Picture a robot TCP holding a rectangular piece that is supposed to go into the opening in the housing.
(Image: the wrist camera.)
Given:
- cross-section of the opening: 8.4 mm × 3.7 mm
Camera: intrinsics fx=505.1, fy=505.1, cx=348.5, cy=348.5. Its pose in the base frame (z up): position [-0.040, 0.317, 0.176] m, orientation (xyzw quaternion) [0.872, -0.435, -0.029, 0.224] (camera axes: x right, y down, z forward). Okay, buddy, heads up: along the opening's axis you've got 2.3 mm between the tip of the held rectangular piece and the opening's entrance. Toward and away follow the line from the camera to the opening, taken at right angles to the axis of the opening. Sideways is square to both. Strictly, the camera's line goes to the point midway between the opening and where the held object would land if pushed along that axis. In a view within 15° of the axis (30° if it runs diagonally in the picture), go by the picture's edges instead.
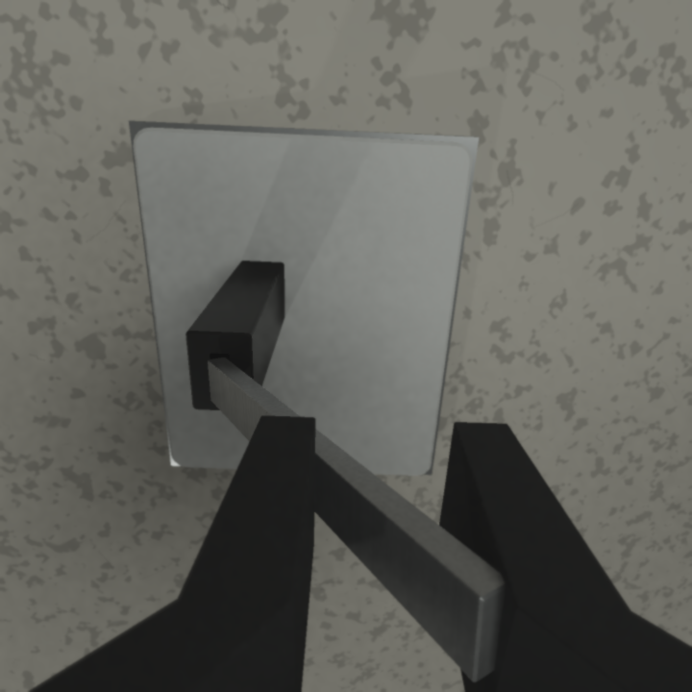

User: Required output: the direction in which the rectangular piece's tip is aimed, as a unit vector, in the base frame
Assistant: [-0.35, 0.23, -0.91]

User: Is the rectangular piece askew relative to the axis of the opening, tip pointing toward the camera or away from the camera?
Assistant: away

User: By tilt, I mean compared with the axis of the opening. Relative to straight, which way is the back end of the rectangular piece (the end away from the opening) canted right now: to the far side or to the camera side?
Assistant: Camera side

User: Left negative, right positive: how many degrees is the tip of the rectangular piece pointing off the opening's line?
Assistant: -24°

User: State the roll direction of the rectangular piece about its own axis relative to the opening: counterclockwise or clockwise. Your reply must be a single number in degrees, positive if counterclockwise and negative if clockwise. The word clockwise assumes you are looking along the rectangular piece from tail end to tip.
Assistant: 0
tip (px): (217, 378)
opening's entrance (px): (220, 373)
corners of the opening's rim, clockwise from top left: (209, 353), (229, 353), (231, 393), (212, 392)
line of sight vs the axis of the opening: 31°
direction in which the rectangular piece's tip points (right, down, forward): [-0.52, -0.24, 0.82]
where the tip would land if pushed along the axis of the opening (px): (220, 373)
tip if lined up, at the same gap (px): (217, 379)
